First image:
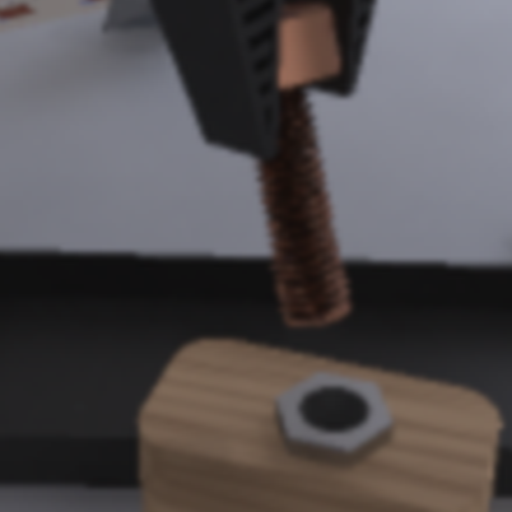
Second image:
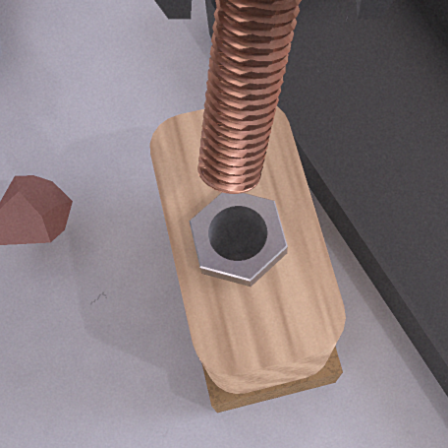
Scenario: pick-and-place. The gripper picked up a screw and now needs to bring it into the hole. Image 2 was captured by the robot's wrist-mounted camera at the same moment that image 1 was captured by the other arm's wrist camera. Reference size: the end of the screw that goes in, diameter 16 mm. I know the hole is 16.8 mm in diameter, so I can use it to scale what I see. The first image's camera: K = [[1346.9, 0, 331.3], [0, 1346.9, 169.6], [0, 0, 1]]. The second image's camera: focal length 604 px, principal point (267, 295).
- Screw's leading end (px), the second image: (229, 173)
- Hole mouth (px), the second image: (237, 233)
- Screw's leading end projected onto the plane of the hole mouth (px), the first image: (313, 403)
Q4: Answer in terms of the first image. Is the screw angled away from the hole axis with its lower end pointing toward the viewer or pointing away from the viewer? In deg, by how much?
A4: 19° toward
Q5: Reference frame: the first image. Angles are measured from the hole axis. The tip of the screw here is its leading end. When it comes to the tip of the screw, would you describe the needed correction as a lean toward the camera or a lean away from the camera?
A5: Away
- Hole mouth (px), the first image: (334, 409)
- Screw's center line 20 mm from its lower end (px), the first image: (301, 230)
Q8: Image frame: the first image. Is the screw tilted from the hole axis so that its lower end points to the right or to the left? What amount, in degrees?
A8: 13° right
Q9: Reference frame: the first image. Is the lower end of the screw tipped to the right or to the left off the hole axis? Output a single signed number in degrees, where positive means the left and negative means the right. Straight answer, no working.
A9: -13
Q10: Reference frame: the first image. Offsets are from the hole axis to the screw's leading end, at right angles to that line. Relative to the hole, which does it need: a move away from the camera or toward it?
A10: toward
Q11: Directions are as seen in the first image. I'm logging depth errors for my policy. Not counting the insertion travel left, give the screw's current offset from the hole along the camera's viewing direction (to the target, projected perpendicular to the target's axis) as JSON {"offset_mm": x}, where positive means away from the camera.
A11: {"offset_mm": 1.5}
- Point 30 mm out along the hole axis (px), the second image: (232, 184)
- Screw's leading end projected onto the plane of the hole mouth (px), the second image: (234, 216)
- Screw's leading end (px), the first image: (317, 315)
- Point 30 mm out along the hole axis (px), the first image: (339, 305)
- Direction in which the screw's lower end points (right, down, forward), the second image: [-0.18, 0.60, 0.78]
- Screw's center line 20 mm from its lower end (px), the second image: (240, 103)
